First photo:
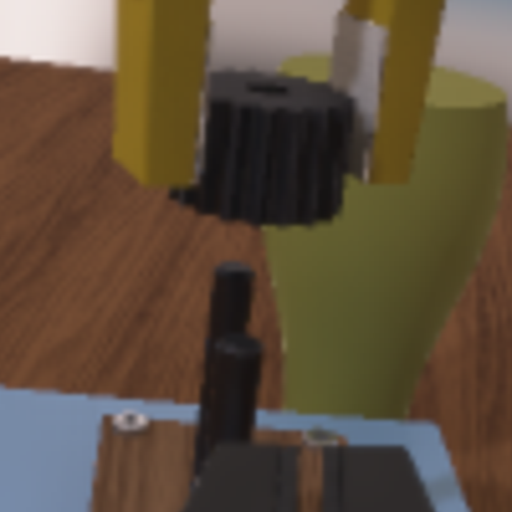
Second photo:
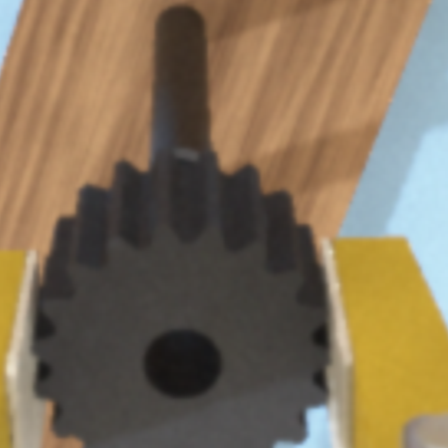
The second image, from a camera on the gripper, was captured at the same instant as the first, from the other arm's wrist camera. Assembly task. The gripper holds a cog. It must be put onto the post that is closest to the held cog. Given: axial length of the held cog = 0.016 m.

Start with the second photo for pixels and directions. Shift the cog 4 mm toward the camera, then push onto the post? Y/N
Yes. It's already straight, so go ahead.
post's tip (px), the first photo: (234, 266)
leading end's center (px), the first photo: (254, 200)
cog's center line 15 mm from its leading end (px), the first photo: (266, 99)
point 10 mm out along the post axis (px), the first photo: (242, 203)
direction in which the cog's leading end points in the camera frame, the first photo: [-0.11, 0.94, 0.33]
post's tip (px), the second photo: (180, 181)
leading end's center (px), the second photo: (182, 275)
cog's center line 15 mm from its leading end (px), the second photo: (182, 355)
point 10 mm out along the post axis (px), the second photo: (181, 224)
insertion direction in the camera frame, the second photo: [-0.01, -0.32, 0.95]
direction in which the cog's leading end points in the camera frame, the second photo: [-0.01, -0.32, 0.95]
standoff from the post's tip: 12 mm
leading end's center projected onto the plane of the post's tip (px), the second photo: (182, 221)
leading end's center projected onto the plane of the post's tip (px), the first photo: (245, 277)
